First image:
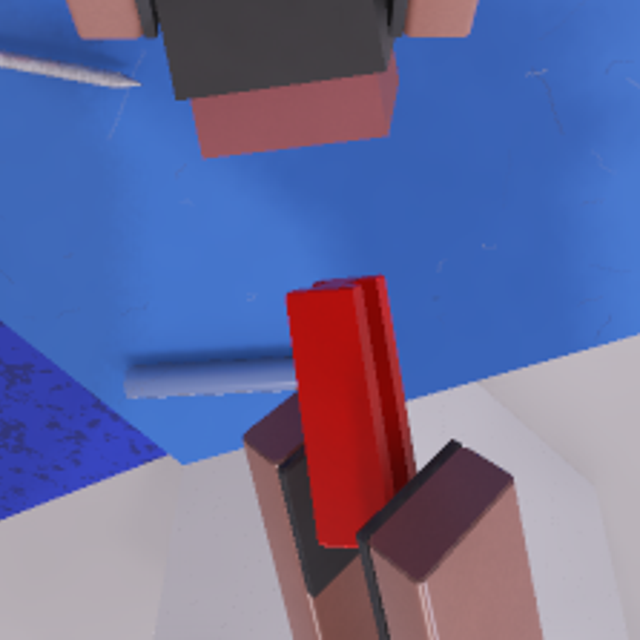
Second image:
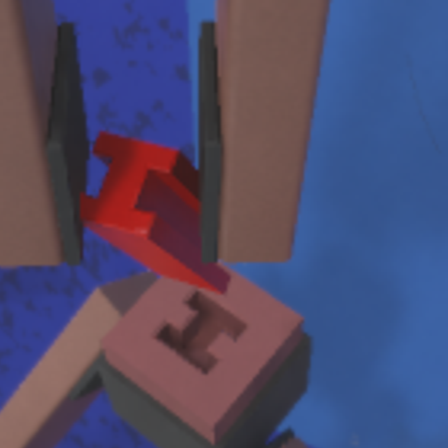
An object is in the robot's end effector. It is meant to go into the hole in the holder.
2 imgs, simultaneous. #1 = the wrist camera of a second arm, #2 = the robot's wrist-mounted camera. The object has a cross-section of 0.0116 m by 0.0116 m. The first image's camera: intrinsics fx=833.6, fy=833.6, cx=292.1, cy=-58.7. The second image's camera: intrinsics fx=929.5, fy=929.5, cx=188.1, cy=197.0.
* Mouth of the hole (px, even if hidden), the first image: [308, 116]
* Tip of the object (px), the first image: [335, 283]
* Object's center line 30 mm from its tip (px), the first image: [368, 502]
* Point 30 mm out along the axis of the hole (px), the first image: [345, 303]
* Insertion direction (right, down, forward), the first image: [-0.19, -0.98, -0.08]
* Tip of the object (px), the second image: [204, 250]
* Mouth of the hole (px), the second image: [202, 329]
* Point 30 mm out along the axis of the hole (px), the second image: [191, 242]
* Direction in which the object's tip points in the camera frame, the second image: [0.32, 0.30, 0.90]
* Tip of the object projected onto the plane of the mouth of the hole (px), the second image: [211, 327]
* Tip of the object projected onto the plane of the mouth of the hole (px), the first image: [302, 114]

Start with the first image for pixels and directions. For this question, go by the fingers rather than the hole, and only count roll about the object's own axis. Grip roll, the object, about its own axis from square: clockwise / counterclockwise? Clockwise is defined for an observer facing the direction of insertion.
Clockwise

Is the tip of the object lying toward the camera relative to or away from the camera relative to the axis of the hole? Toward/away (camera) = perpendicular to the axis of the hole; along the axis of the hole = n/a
Away

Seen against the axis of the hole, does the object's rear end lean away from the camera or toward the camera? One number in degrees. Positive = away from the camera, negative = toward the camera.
-21

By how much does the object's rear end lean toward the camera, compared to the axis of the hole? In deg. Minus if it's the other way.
21

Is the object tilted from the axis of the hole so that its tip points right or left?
Right

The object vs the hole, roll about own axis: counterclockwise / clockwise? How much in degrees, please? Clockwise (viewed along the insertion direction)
Counterclockwise, 16 deg

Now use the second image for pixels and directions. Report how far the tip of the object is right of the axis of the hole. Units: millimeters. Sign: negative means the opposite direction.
1.8

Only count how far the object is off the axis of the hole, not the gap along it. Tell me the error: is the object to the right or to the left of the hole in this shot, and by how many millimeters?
To the right, 1.8 millimeters

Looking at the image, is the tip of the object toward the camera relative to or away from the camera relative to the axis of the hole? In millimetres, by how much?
Away, 0.1 mm
